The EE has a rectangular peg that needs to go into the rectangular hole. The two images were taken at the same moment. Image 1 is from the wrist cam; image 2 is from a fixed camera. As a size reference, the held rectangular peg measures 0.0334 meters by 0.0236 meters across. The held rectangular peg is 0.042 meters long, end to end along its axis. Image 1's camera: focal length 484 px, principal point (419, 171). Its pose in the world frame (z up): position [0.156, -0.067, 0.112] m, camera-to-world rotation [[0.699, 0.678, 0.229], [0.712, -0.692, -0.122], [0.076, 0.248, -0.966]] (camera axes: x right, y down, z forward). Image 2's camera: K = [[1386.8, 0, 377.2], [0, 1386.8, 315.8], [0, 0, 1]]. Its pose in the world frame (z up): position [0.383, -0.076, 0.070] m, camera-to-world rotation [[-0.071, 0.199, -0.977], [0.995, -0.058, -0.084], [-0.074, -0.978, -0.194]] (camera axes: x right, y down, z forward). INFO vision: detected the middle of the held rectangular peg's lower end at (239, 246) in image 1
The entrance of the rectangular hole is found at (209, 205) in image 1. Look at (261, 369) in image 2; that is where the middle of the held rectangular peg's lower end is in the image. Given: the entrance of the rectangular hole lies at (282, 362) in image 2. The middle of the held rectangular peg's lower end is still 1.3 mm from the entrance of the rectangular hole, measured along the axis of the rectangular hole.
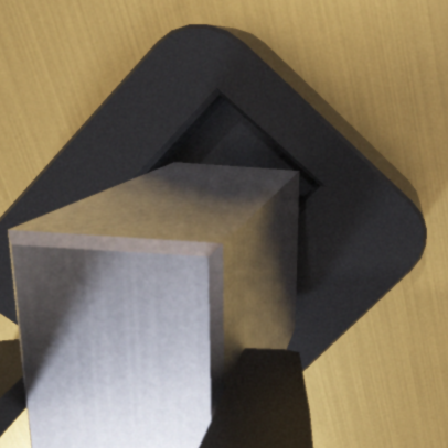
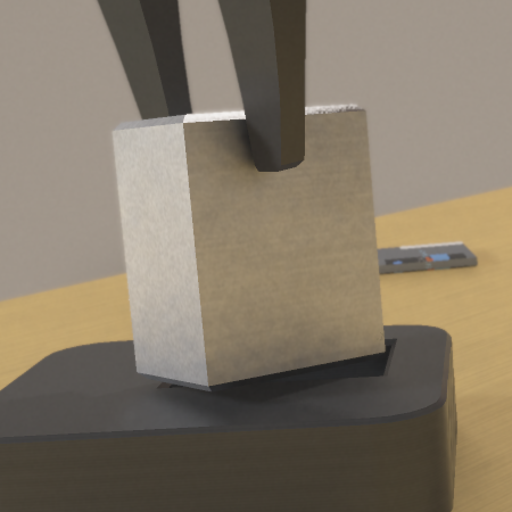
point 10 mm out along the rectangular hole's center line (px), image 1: (190, 223)
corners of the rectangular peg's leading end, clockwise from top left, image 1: (184, 167), (294, 175), (290, 319), (187, 313)
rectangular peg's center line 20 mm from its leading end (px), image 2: (250, 248)
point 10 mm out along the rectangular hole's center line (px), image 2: (277, 305)
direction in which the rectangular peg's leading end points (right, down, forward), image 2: [0.08, 0.99, 0.13]
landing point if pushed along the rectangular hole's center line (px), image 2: (262, 376)
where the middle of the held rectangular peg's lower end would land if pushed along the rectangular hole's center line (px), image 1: (241, 243)
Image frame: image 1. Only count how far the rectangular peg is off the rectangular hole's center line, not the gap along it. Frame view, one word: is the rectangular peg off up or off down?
down
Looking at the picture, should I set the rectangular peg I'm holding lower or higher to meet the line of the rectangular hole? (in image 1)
higher
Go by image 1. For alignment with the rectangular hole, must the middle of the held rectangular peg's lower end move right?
no
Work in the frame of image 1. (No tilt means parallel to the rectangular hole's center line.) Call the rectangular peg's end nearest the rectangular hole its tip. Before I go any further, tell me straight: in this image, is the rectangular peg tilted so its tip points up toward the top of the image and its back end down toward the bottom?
No
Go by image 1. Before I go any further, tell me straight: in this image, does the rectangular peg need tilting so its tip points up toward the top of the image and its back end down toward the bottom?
Yes
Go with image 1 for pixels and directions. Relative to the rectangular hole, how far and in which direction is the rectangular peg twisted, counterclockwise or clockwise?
It's twisted 41° counterclockwise.
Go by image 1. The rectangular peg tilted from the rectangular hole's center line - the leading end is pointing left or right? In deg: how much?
3 degrees right
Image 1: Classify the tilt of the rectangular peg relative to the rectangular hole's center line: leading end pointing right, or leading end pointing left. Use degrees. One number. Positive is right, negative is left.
3
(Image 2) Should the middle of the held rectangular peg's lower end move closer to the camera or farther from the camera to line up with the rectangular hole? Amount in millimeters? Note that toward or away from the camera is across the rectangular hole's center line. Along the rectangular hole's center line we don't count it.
9.3 mm farther
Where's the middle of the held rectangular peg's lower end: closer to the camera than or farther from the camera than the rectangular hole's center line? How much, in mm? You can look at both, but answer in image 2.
9.3 mm closer
